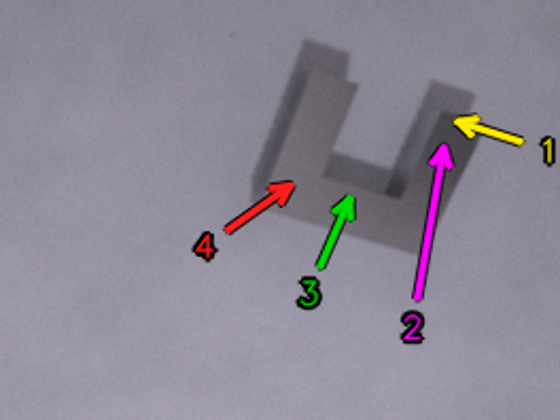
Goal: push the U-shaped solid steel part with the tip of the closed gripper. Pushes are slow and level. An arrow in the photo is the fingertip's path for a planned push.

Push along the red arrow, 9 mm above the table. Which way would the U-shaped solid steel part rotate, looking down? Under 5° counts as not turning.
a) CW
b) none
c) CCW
a

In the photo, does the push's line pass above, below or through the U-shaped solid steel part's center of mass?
Above it

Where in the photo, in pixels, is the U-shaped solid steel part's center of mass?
(358, 175)

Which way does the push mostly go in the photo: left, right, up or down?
right

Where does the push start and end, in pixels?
From (228, 229) to (290, 185)
